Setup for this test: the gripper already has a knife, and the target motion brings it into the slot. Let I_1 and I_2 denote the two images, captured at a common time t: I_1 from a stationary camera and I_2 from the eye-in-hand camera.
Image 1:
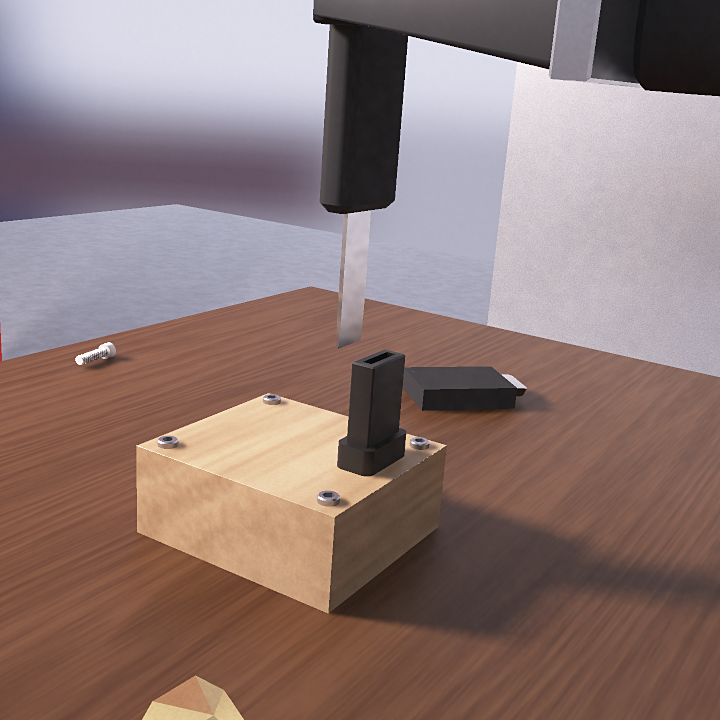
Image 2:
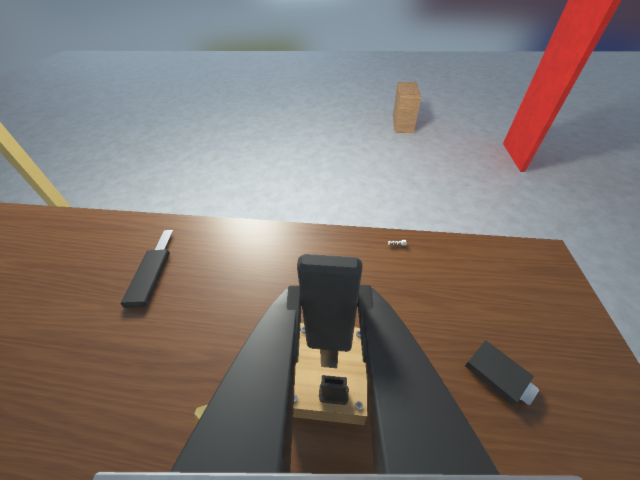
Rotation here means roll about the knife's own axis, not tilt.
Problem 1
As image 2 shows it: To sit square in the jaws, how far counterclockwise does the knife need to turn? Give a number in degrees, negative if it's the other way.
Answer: 5
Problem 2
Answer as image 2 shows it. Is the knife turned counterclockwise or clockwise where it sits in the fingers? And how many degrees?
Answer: clockwise, 5°
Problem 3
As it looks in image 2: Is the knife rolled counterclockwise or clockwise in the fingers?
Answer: clockwise
